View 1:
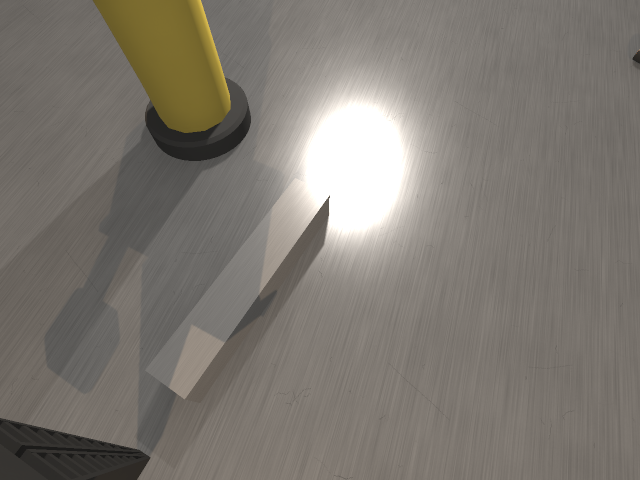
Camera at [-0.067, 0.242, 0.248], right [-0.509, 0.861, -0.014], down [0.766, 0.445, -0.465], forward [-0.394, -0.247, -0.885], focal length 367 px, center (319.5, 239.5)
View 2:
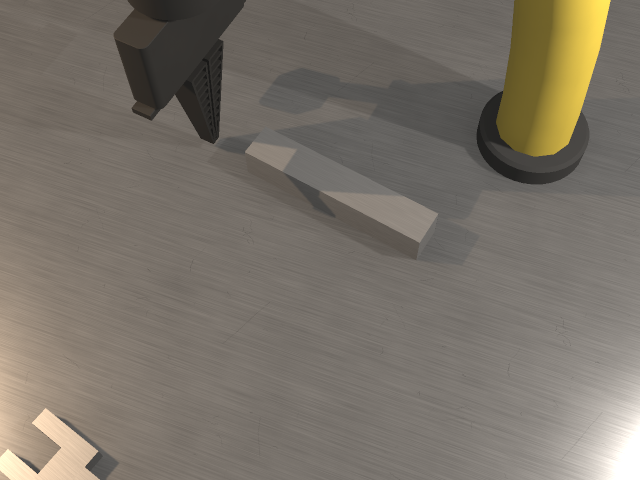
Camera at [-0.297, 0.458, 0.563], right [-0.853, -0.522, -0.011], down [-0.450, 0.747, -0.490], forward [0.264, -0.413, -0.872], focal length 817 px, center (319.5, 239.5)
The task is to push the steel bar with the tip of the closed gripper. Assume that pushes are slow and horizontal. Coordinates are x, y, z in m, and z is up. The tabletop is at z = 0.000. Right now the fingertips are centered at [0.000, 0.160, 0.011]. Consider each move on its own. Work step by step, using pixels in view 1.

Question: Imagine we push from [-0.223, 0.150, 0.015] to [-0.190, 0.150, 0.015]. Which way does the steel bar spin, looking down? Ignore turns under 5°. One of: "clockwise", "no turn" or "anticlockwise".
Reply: Center of mass: [251, 280]
Path: [324, 174] to [301, 204]
Looking along the push, its line passes 0.003 m right of the center of mass.
That leaves almost no lever to turn it.
Answer: no turn

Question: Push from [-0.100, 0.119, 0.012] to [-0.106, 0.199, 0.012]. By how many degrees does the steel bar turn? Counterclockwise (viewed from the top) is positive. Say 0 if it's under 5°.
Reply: Center of mass: [251, 280]
Path: [195, 283] to [298, 335]
Looking along the push, its line passes 0.018 m right of the center of mass.
Pushing on the right turns it counterclockwise.
Answer: 46

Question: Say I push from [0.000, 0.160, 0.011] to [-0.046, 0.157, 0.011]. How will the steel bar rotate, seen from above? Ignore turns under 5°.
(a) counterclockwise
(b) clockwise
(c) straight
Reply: Center of mass: [251, 280]
Path: [137, 465] to [187, 385]
The line of the push goes through the center of mass.
That leaves almost no lever to turn it.
Answer: c
